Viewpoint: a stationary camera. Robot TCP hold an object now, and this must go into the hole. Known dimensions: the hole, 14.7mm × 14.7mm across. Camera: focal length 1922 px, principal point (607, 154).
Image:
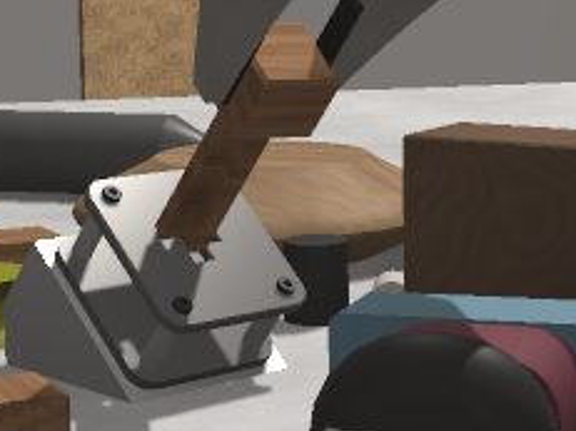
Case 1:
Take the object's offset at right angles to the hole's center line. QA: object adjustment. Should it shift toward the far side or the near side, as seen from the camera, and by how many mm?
Far side, 1.9 mm
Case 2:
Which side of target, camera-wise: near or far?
Near.
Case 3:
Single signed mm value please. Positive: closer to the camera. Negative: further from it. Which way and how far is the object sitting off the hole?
1.9
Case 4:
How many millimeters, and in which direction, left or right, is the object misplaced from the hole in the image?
1.7 mm, left
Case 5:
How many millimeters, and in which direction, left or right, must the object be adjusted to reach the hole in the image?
1.7 mm, right
